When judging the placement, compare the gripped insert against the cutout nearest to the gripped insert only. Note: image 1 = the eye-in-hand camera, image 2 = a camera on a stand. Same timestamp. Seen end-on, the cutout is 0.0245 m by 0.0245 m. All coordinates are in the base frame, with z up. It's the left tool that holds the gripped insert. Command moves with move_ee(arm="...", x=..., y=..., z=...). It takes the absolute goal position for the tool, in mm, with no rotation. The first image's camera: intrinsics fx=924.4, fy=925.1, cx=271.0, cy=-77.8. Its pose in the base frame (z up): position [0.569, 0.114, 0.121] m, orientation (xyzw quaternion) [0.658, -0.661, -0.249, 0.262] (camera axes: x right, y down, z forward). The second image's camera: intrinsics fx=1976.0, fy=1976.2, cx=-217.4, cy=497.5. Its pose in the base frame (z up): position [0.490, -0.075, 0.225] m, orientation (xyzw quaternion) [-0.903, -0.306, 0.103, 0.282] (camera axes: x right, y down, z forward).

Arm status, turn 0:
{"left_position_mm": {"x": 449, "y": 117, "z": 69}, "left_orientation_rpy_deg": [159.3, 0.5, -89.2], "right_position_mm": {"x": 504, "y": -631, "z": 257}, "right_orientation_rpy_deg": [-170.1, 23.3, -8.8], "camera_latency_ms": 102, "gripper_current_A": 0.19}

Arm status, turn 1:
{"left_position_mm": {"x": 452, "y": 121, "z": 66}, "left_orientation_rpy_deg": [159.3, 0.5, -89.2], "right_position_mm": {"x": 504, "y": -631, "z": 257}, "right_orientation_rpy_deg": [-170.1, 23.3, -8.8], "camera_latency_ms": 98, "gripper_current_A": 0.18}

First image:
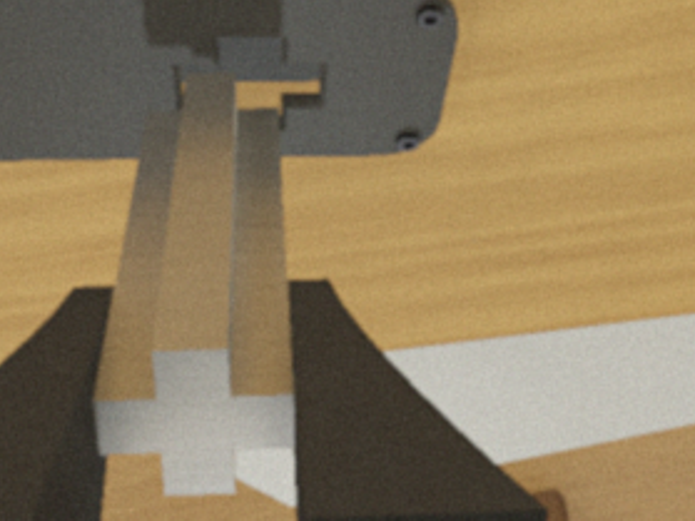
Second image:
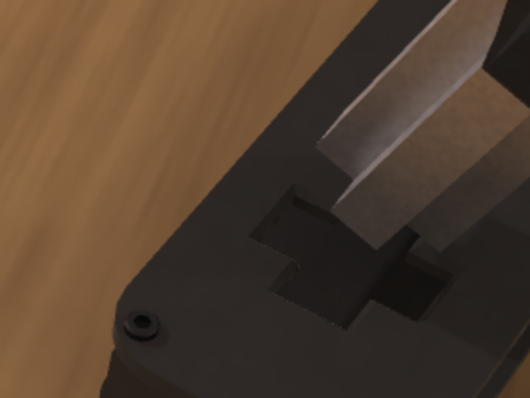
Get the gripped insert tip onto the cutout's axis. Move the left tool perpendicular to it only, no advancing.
move_ee(arm="left", x=452, y=115, z=66)
